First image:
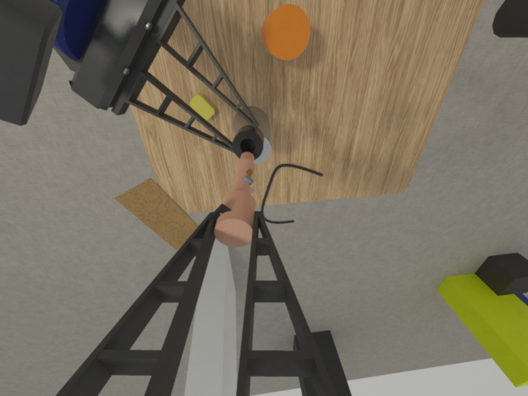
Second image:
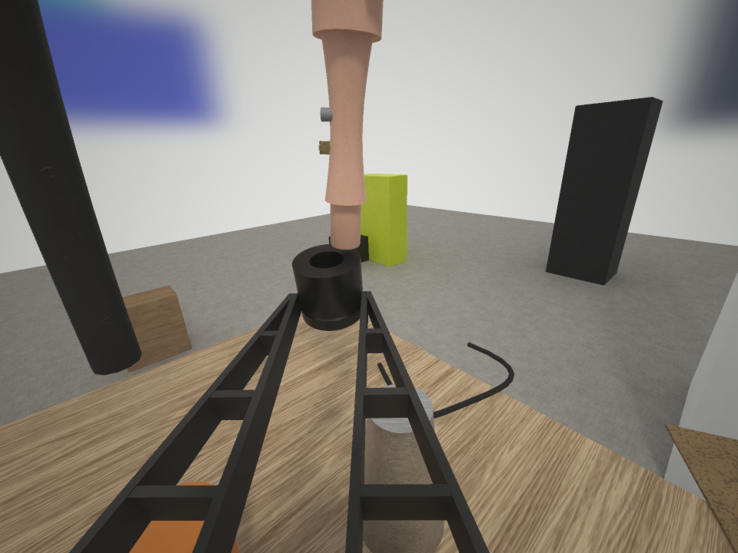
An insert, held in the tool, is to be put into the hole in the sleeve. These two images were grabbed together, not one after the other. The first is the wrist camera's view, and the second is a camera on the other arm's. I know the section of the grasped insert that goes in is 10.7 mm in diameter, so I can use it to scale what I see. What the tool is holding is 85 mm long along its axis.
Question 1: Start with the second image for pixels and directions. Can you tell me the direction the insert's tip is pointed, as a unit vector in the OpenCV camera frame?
[-0.04, 0.89, 0.46]
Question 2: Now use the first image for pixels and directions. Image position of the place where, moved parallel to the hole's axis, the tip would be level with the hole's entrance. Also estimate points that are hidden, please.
(247, 156)
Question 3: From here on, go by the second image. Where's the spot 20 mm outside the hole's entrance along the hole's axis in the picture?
(319, 205)
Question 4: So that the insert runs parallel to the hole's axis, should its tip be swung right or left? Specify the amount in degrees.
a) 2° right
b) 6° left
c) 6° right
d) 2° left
c
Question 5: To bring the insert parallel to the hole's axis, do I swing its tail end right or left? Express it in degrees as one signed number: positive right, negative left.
-6
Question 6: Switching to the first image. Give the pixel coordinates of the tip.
(247, 157)
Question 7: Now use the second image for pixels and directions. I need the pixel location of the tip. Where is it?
(345, 244)
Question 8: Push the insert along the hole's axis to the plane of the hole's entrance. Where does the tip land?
(346, 251)
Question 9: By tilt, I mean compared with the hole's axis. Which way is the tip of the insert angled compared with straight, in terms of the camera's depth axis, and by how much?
Toward the camera, 4°
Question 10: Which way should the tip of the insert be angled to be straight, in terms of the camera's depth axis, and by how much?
Away from the camera, 4°
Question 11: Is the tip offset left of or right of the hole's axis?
Right
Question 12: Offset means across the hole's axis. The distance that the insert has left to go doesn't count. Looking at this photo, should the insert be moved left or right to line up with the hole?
It should be moved left.
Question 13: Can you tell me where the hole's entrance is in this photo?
(326, 259)
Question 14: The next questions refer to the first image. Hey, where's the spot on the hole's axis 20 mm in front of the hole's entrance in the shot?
(245, 153)
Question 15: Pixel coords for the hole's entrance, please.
(247, 146)
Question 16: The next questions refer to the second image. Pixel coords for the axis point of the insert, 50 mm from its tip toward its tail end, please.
(346, 83)
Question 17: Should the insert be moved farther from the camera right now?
No
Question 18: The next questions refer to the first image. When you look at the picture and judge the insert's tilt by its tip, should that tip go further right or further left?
The tip should go further right.
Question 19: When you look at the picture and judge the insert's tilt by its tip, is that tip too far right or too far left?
The tip is too far left.
